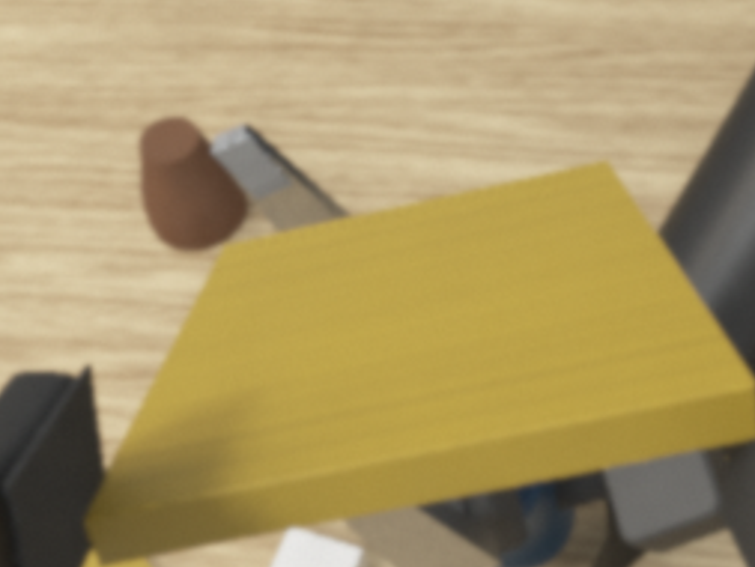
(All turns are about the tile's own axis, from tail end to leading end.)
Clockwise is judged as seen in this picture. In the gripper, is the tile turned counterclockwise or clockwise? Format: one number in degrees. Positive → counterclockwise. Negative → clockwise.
13

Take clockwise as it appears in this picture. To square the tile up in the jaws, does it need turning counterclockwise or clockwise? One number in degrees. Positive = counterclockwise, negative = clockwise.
-13

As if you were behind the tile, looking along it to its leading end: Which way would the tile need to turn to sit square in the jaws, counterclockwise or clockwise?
clockwise
